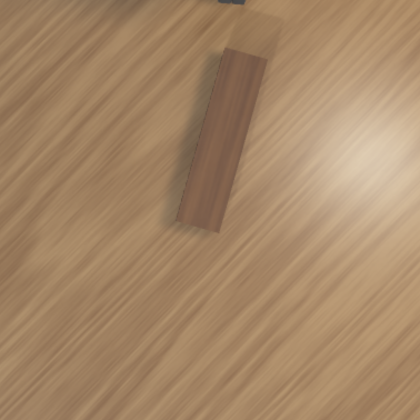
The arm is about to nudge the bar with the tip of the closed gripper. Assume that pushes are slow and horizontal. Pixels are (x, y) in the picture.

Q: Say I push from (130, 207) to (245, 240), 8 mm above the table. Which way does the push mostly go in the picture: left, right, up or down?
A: right

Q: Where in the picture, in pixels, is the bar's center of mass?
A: (221, 141)

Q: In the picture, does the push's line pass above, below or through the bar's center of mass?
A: Below it

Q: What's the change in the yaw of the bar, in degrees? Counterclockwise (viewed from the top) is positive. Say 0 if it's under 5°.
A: 36
